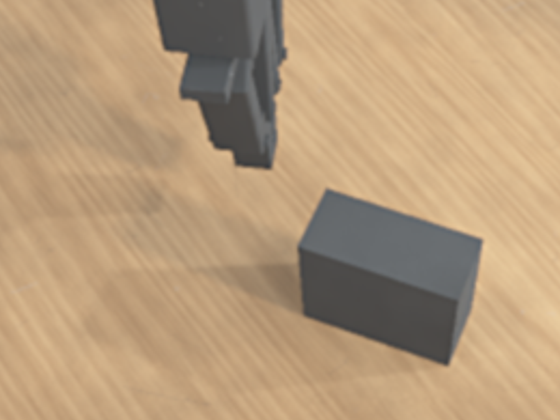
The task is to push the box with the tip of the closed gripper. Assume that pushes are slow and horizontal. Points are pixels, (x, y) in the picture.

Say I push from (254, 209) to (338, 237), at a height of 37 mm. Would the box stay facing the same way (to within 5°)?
Yes.
